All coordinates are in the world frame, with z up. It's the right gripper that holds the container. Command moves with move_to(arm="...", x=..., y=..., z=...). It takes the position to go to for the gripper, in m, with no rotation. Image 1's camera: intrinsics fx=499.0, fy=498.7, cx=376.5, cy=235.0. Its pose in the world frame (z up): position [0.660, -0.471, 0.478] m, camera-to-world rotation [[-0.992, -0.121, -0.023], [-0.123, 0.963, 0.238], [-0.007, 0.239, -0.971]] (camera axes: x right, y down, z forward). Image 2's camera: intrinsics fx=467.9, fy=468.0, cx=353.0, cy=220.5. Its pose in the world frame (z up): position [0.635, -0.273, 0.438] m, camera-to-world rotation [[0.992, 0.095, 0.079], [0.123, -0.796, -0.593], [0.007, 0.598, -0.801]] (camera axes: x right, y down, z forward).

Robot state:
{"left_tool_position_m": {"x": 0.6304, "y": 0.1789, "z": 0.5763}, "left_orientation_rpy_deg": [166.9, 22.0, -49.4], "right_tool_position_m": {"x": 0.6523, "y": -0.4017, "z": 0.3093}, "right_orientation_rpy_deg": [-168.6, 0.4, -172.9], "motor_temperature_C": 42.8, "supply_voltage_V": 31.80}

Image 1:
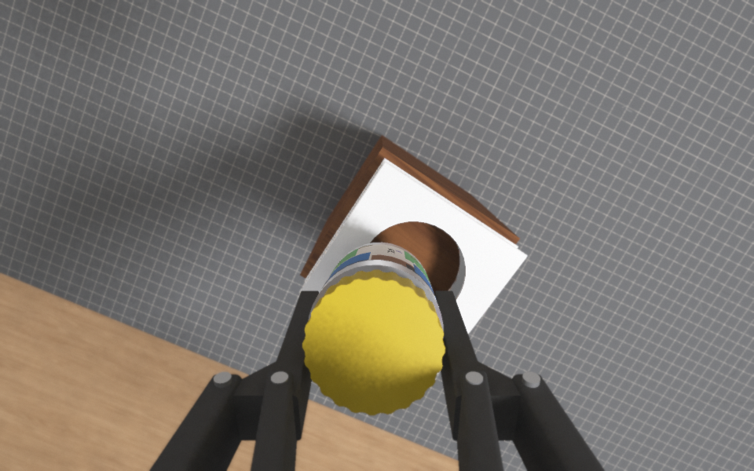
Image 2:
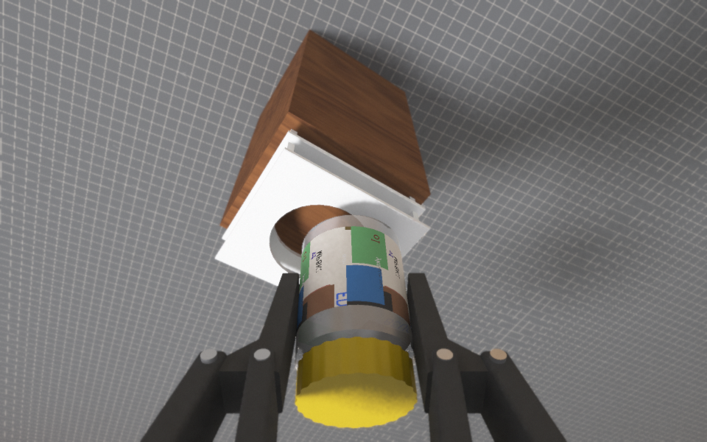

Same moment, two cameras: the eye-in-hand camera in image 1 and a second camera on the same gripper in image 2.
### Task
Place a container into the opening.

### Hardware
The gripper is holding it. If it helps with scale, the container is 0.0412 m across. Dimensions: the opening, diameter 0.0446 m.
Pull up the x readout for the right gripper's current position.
0.6523

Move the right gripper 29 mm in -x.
move_to(arm="right", x=0.6233, y=-0.4017, z=0.3093)

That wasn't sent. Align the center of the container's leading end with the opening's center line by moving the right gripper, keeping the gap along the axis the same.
move_to(arm="right", x=0.6391, y=-0.4089, z=0.3093)
